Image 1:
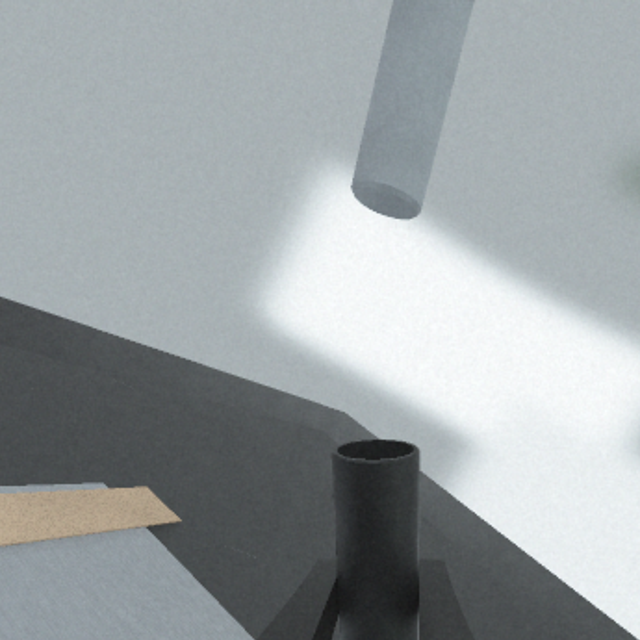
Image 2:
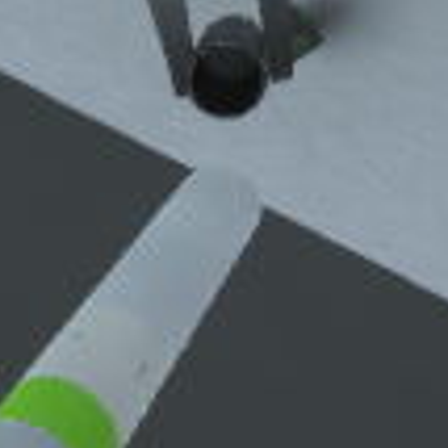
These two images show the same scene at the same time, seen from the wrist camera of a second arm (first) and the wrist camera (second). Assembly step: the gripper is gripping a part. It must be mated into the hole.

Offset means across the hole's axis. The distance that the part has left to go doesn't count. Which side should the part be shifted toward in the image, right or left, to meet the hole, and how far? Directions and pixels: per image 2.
Left, 1.5 mm
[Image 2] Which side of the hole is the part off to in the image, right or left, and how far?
Right, 1.5 mm
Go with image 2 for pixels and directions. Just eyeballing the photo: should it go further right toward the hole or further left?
It should go further left.
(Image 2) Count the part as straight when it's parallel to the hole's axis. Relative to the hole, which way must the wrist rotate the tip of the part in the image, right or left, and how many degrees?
Left, 13 degrees
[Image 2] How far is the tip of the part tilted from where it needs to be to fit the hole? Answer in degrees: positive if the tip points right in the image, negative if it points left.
+13°
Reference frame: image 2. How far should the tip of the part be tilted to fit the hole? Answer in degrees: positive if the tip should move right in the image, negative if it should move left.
-13°
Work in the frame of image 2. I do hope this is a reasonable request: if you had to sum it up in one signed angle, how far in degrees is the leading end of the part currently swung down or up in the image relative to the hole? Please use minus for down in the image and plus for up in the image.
+8°
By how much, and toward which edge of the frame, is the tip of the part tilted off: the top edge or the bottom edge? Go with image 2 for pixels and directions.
8° toward the top edge
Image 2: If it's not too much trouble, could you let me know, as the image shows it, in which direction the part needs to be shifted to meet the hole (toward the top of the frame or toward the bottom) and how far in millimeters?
Toward the top of the frame, 14.4 mm
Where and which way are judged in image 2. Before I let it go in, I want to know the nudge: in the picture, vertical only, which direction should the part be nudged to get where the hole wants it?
Up
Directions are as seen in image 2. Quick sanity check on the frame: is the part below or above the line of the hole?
Below
